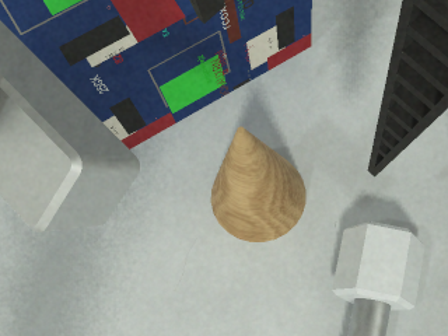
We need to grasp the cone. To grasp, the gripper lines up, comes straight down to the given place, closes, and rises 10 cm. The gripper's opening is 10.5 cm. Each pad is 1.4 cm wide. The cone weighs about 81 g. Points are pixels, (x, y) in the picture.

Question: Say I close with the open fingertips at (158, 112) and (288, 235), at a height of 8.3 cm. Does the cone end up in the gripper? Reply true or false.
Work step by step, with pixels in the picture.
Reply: Way in: clear.
Between the pads: nothing. They close 0.5 cm to the side of it.
Answer: false
